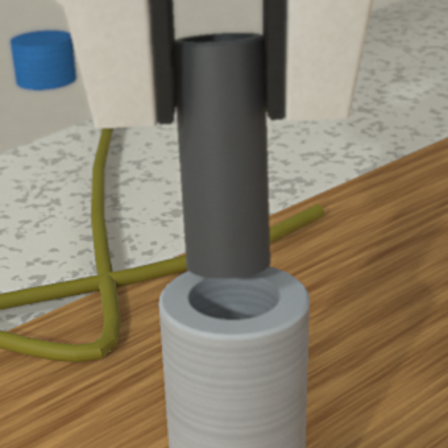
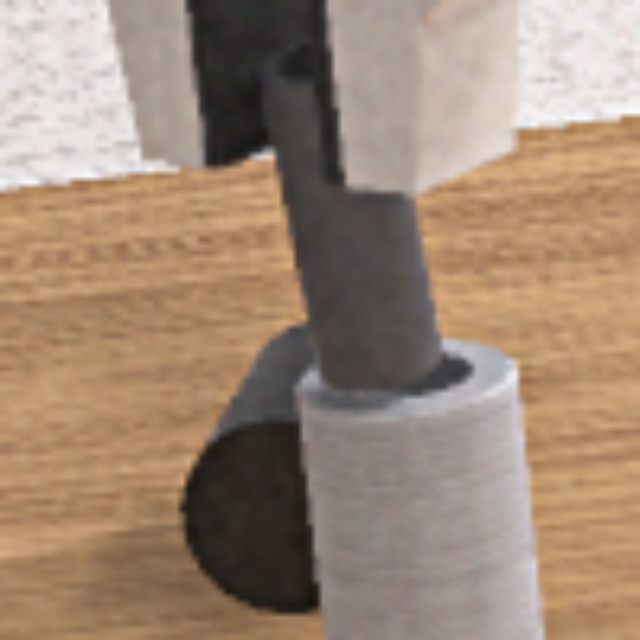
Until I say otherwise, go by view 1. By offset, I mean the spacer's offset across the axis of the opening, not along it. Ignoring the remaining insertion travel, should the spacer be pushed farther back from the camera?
No.
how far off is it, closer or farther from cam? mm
farther, 3.7 mm
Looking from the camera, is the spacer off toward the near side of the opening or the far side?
Far side
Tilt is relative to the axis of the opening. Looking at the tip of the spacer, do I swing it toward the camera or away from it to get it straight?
Away
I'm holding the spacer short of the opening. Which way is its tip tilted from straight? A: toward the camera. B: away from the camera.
A
